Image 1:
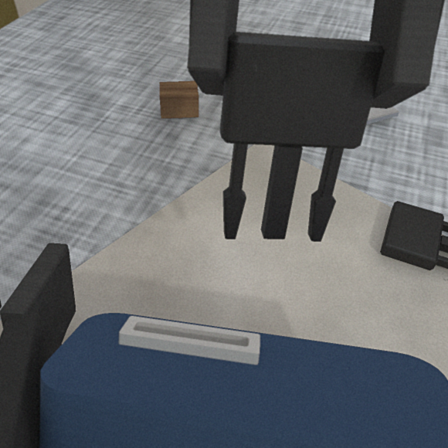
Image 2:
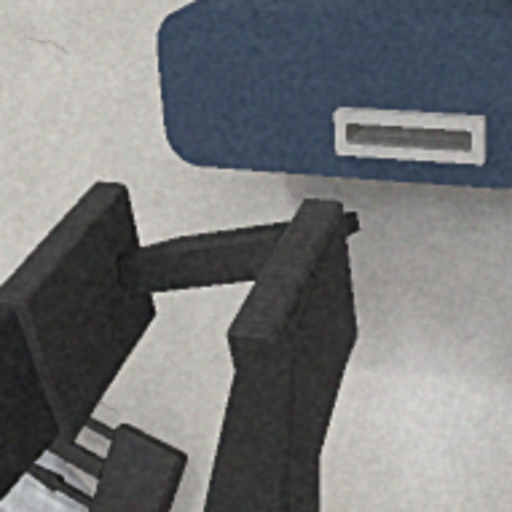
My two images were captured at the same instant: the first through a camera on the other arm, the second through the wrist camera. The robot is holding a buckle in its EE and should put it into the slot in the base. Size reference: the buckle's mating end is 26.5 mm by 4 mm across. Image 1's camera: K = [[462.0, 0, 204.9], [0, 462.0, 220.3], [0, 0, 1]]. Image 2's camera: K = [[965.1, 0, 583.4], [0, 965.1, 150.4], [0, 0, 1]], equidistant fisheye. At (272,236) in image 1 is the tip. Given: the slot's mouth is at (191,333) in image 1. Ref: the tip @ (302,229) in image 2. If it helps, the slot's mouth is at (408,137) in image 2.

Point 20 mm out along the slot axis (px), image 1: (198,252)
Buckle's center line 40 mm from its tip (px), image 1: (302,69)
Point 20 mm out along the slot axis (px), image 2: (383,173)
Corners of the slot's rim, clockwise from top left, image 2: (345,123), (472,131), (472,152), (346,144)
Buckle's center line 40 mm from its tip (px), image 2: (213,259)
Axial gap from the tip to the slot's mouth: 23.0 mm
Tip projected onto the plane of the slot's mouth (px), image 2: (336,183)
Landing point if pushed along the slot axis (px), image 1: (261,322)
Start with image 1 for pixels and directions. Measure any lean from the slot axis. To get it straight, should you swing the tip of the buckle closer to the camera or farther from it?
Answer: closer
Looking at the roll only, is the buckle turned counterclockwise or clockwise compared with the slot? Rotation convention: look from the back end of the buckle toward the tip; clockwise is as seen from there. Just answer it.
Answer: Counterclockwise
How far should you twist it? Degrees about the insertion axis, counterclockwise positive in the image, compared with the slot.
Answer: -12.6
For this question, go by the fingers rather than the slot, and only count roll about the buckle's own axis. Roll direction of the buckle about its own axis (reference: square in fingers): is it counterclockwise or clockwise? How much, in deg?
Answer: Counterclockwise, 12.2°
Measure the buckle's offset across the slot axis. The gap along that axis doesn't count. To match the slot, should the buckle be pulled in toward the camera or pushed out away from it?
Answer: Pulled in
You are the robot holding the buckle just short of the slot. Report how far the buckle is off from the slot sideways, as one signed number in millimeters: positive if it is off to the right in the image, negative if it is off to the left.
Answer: +16.7 mm
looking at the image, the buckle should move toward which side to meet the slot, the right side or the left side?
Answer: the left side
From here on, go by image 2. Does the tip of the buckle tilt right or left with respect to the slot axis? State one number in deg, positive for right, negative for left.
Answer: 0.7
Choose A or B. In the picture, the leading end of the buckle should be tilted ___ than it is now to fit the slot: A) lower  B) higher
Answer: B
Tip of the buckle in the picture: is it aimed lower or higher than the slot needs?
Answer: lower
